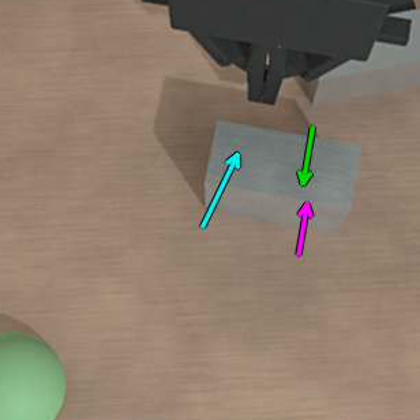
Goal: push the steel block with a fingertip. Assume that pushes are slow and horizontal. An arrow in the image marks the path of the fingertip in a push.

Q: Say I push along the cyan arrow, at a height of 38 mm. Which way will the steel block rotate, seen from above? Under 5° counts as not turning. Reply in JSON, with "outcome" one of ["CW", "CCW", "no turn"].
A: {"outcome": "CW"}
